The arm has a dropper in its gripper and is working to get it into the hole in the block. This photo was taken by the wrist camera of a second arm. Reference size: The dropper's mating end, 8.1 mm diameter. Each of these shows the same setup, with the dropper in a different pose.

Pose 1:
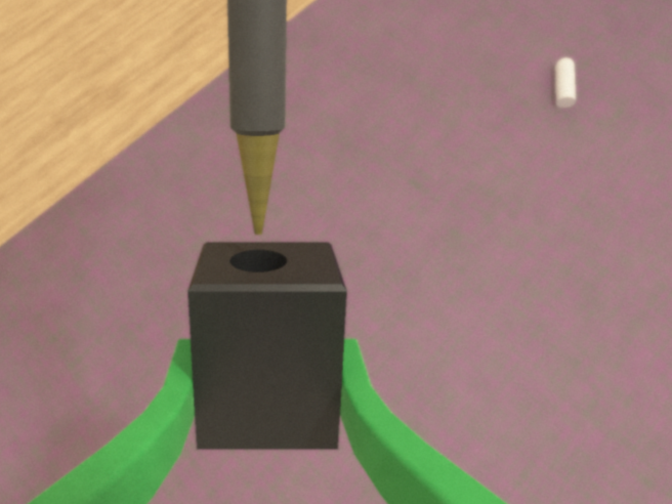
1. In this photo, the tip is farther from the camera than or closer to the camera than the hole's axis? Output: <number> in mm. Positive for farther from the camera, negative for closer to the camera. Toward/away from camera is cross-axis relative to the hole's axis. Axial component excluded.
0
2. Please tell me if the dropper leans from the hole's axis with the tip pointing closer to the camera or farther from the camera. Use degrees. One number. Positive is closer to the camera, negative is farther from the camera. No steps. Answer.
0
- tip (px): (258, 233)

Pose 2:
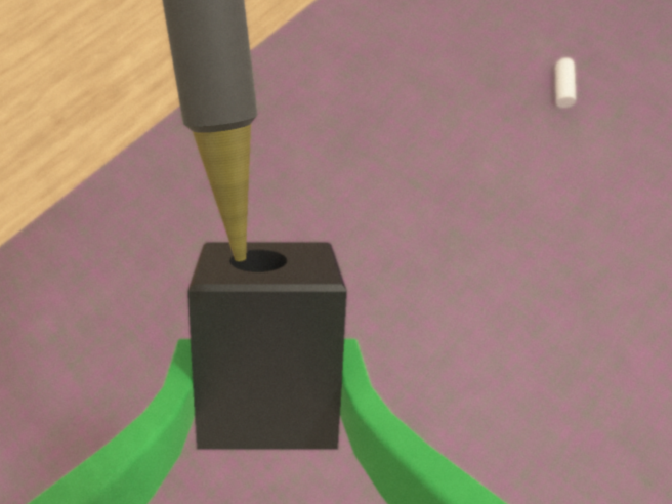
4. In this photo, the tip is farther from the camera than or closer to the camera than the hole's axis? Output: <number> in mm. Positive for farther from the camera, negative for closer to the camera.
-23
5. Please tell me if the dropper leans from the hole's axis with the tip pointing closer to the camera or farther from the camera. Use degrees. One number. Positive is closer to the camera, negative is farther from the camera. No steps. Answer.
-1
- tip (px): (240, 258)

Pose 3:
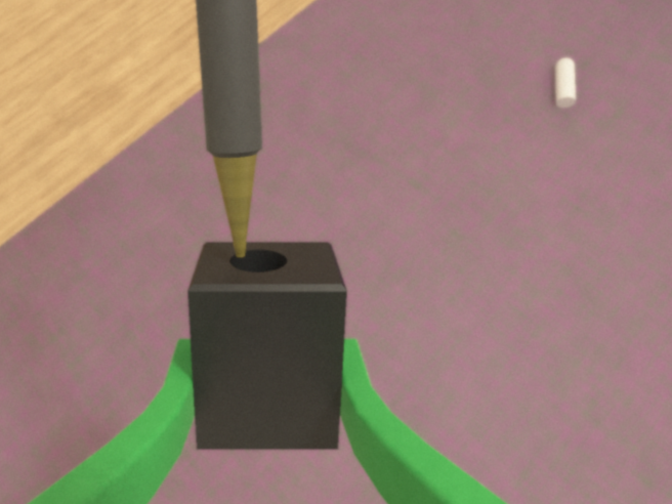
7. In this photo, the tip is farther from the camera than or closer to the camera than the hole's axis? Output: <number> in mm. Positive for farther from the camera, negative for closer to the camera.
-3
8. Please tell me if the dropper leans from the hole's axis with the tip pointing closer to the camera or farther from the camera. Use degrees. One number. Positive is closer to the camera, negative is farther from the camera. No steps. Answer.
1
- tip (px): (240, 255)

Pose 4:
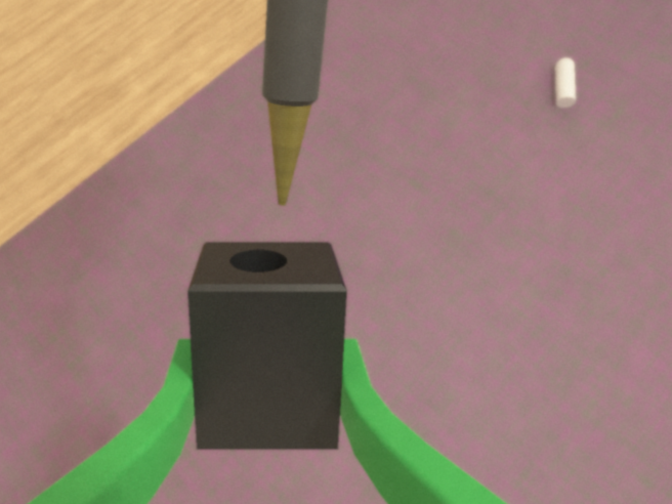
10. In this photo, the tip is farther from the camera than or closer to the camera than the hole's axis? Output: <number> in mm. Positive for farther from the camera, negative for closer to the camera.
1
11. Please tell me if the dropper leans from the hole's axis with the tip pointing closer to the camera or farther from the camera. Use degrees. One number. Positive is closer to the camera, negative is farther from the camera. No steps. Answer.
-5
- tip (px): (281, 204)

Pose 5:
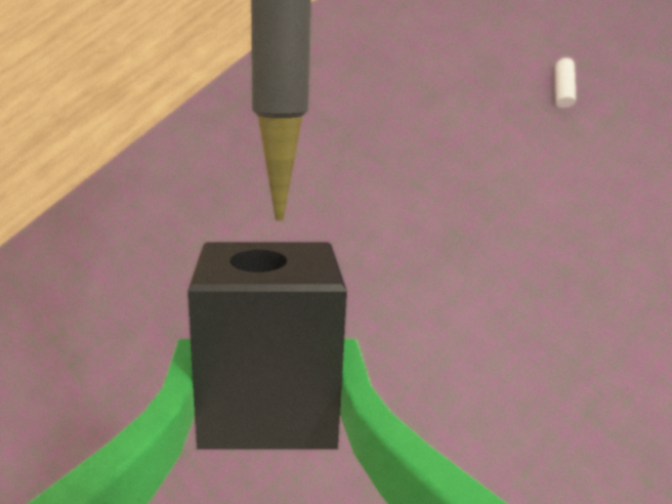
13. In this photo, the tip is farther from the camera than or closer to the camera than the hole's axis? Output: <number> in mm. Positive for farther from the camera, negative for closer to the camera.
-1
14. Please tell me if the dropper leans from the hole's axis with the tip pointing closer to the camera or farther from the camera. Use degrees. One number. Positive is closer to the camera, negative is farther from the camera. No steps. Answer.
0
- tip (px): (279, 220)

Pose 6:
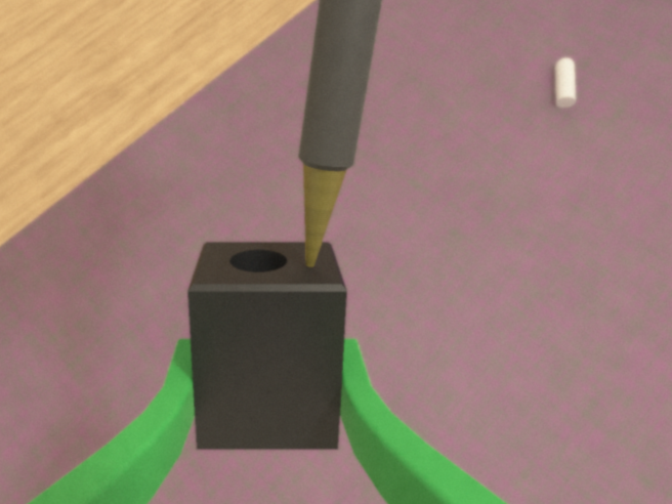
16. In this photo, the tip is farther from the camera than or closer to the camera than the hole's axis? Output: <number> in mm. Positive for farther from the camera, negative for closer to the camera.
-2
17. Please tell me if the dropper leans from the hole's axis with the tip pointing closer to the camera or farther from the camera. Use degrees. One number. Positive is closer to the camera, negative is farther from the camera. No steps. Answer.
0
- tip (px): (309, 265)

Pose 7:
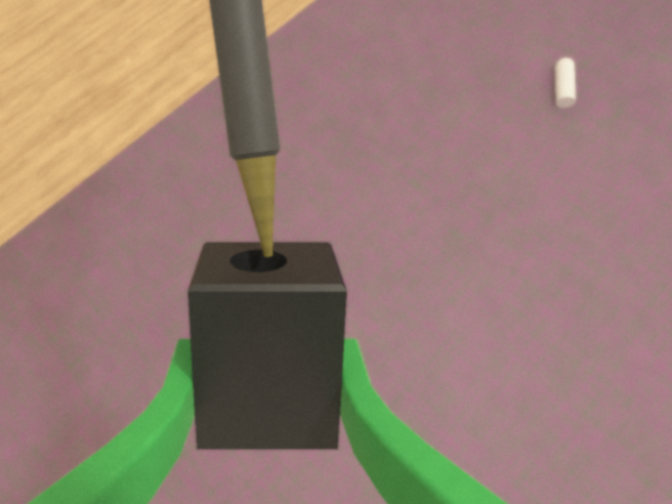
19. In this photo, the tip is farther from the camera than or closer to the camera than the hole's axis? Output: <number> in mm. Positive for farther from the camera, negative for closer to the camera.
2
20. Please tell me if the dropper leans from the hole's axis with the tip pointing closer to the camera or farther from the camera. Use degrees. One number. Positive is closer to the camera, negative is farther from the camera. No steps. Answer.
12
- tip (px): (268, 255)

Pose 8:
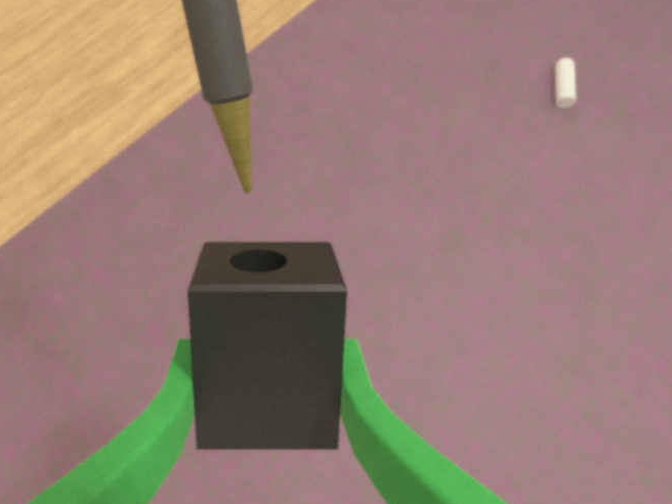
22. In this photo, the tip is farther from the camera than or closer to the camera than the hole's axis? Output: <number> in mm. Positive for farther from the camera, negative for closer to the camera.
11
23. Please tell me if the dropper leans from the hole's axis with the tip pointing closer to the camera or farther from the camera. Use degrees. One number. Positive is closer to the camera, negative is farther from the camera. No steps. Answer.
-3
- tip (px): (248, 192)
